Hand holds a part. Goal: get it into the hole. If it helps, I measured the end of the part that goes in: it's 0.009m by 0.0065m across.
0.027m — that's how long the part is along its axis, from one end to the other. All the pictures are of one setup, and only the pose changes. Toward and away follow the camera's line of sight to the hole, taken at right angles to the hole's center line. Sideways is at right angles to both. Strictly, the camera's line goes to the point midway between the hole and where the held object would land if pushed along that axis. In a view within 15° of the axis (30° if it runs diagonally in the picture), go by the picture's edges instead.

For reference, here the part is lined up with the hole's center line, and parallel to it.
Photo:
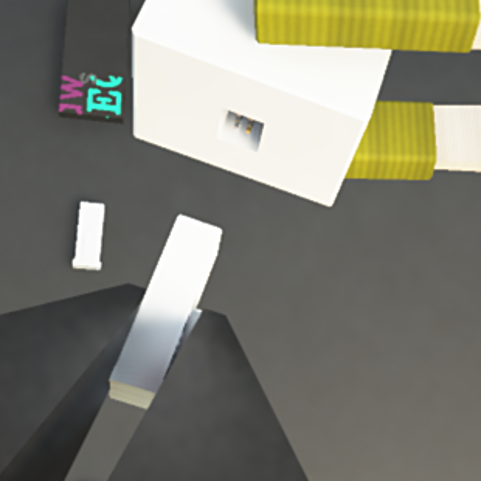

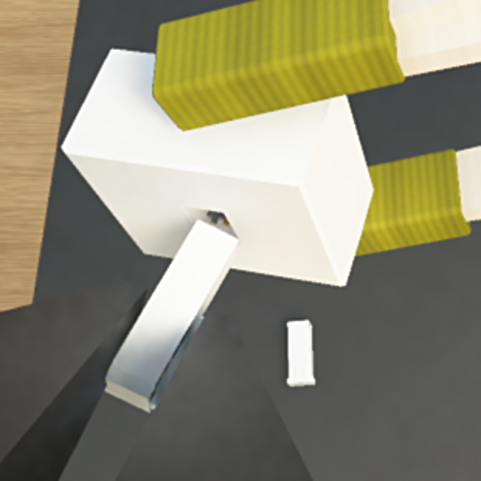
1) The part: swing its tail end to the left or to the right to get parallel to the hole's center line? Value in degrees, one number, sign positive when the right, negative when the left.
8
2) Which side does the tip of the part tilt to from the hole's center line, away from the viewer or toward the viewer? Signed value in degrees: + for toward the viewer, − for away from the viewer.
4
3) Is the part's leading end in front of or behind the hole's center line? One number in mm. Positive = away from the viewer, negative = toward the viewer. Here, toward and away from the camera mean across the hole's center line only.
0.3
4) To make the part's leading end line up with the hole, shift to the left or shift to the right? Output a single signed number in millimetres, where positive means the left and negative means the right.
1.5
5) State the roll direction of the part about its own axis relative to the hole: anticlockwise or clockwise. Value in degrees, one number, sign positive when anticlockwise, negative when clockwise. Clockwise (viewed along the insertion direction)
-23
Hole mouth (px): (212, 225)
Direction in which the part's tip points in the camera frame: [0.38, -0.83, 0.41]

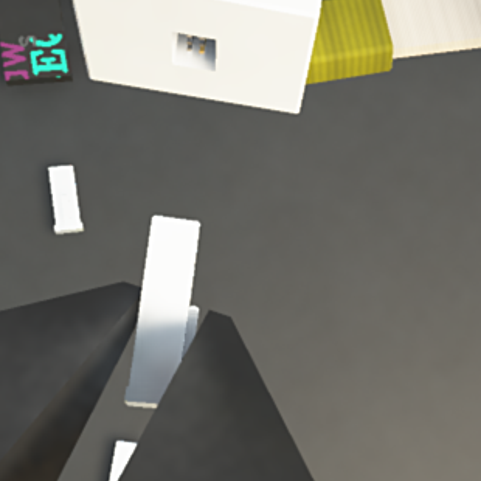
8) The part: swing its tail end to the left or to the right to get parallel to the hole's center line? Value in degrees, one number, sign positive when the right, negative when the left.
-2
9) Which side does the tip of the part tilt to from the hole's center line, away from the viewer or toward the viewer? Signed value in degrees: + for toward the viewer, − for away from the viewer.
7
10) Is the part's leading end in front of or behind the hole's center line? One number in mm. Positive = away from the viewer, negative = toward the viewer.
-0.9
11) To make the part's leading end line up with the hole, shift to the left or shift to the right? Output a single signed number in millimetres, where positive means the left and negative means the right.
1.7
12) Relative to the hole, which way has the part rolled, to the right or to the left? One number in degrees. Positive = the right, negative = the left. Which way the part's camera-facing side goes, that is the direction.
3
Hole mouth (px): (194, 52)
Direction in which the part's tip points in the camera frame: [0.07, -0.97, 0.23]

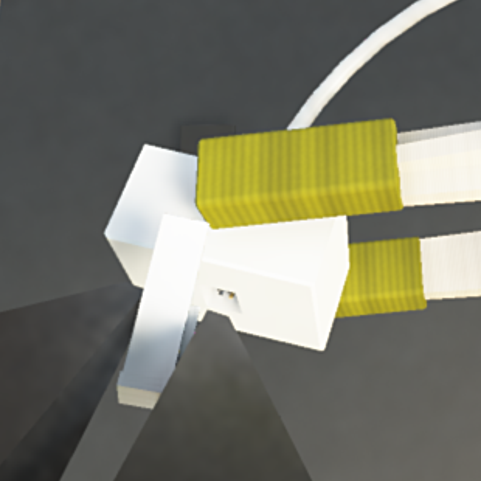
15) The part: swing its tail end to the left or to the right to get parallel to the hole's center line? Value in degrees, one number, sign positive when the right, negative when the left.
-8
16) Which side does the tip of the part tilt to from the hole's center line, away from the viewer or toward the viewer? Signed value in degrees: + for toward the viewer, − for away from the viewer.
0
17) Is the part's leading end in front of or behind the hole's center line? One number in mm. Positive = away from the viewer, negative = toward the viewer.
-26.3
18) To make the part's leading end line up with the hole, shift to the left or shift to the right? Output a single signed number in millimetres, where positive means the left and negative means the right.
-9.4
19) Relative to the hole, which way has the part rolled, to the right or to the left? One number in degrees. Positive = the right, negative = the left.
14
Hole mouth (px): (221, 299)
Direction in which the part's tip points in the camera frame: [0.11, -0.91, 0.40]

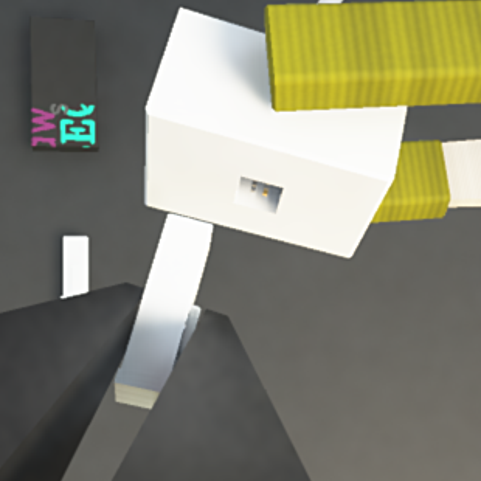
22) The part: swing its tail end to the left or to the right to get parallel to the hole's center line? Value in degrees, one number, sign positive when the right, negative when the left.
0
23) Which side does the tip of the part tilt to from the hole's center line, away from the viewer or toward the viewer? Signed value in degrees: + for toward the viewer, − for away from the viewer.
0
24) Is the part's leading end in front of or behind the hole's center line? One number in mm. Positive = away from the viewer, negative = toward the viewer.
-0.3
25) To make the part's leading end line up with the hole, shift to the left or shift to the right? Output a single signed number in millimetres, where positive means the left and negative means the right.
-8.6
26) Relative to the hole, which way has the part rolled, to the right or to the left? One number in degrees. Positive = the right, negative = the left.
0
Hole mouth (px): (258, 195)
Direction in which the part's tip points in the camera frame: [0.14, -0.89, 0.43]

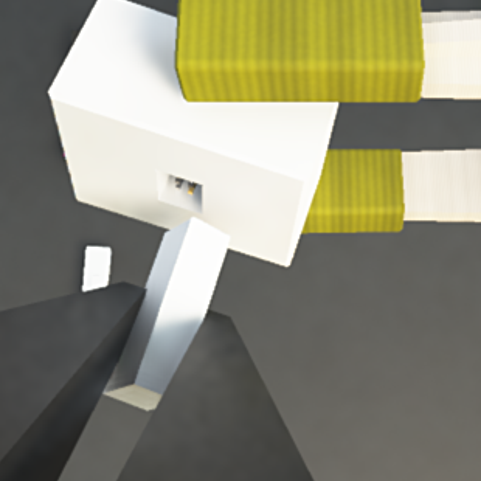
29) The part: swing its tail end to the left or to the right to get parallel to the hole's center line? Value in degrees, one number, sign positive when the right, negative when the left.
-3
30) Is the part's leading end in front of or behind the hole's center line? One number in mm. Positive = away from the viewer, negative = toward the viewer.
2.3
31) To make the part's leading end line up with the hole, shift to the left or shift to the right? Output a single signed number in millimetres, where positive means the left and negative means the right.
4.7
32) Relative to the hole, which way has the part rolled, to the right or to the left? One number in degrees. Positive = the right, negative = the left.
29
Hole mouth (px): (180, 192)
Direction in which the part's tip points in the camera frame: [0.19, -0.88, 0.44]

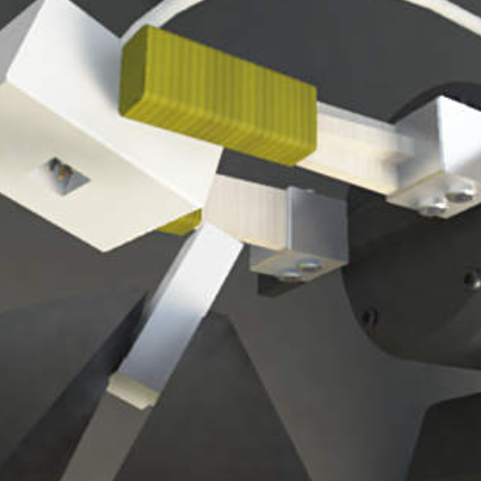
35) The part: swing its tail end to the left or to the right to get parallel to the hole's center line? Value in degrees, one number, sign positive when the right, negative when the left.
10
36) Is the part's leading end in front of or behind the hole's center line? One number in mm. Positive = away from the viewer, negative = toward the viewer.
-16.5
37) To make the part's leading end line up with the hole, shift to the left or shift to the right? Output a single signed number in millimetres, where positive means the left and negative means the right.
25.6
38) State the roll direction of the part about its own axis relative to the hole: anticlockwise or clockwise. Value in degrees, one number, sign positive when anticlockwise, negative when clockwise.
16
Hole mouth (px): (58, 177)
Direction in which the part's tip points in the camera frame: [0.32, -0.79, 0.52]

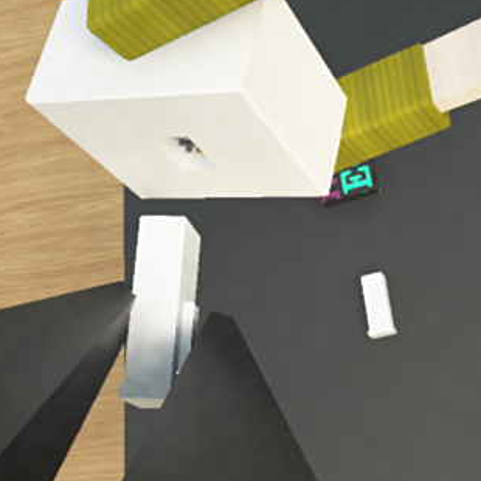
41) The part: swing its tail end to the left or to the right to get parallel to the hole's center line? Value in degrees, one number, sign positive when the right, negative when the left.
-10
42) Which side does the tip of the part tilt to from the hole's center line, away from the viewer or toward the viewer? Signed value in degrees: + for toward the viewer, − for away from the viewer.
3
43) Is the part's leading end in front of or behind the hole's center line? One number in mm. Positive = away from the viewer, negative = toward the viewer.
-0.7
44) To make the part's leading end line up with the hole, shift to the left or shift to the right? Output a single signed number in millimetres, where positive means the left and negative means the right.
1.1
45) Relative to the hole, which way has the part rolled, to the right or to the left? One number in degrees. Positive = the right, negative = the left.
18
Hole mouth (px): (184, 153)
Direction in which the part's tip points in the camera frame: [0.01, -0.96, 0.28]
